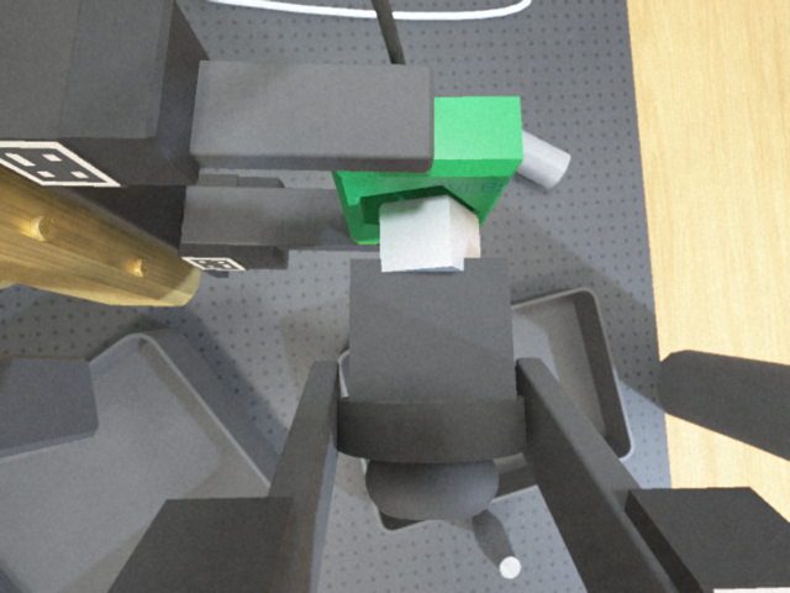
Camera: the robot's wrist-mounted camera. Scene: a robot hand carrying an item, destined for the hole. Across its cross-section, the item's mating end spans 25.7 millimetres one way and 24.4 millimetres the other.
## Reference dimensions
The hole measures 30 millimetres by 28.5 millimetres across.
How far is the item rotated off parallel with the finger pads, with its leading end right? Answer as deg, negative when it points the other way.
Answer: 0
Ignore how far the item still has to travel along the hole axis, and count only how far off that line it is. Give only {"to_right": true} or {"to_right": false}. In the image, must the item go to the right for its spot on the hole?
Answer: {"to_right": false}
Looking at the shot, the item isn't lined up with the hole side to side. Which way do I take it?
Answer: Left
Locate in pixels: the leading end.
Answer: (424, 215)
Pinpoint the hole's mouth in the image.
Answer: (413, 213)
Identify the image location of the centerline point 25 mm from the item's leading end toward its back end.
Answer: (427, 315)
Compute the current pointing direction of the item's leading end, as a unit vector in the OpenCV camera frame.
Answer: [-0.01, -0.98, 0.17]
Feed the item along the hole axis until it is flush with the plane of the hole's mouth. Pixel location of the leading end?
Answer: (424, 213)
